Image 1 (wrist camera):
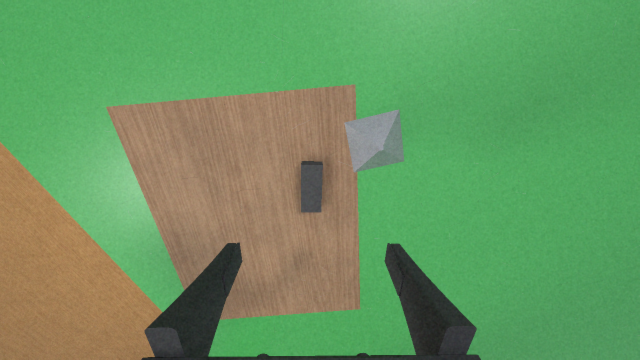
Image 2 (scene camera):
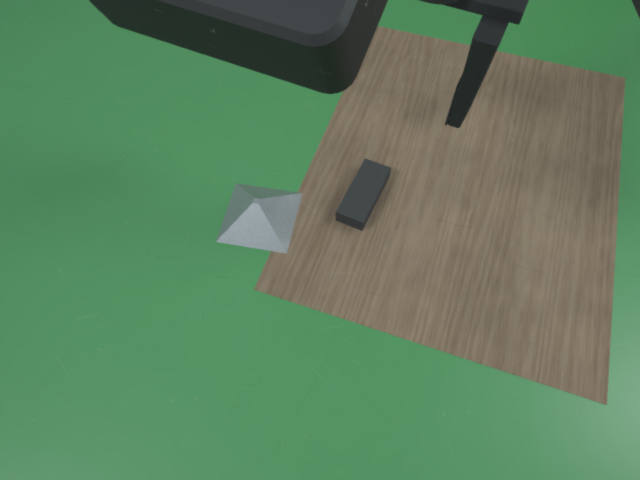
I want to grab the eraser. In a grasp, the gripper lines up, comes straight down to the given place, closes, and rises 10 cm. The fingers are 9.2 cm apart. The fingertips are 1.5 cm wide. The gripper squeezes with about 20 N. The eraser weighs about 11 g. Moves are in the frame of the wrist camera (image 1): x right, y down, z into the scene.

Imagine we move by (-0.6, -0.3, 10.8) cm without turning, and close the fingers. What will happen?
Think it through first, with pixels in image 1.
Open fingertips: (269, 218) and (352, 219)
Their height above the table: 0.6 cm
Way in: clear.
Between the pads: nothing. They close 0.4 cm to the side of it.
Answer: The fingers miss it, and close on air.

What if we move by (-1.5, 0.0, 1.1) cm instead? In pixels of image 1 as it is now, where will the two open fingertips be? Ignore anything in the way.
(224, 246) and (359, 247)

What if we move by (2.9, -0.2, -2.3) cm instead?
(281, 261) and (451, 261)

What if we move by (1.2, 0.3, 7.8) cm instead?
(280, 230) and (374, 230)

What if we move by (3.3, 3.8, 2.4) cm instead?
(297, 293) and (420, 292)

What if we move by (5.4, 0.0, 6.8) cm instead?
(324, 228) and (422, 229)

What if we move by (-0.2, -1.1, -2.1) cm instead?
(223, 243) and (392, 243)

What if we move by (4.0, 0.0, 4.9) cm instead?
(308, 233) and (416, 234)

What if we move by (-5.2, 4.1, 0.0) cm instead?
(159, 316) and (304, 315)
